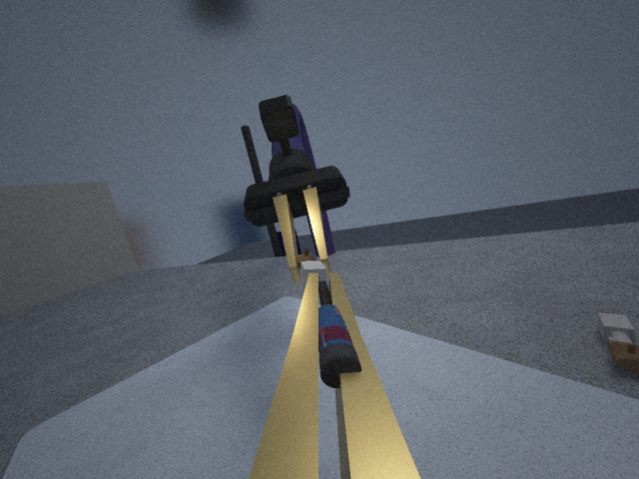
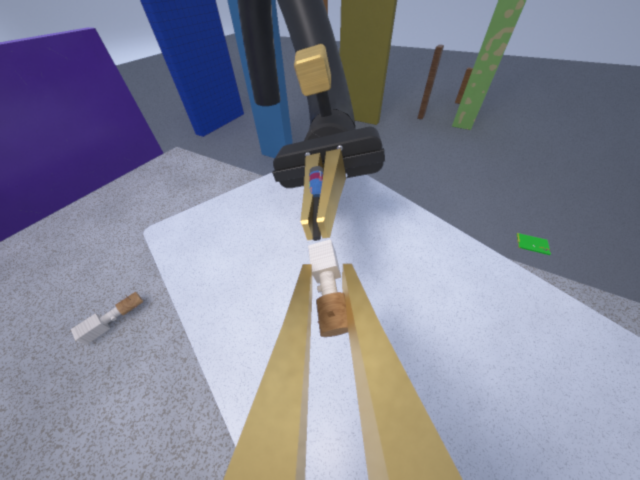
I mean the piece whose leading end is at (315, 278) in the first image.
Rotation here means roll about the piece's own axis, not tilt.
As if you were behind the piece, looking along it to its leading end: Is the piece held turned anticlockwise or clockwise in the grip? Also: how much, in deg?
Anticlockwise, 15°
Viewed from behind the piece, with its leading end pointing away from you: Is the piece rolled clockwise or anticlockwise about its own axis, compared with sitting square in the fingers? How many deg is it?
Anticlockwise, 15°
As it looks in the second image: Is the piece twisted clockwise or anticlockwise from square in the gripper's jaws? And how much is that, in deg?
Anticlockwise, 15°
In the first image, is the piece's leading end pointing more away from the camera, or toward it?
Toward
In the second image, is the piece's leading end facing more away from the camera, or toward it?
Away
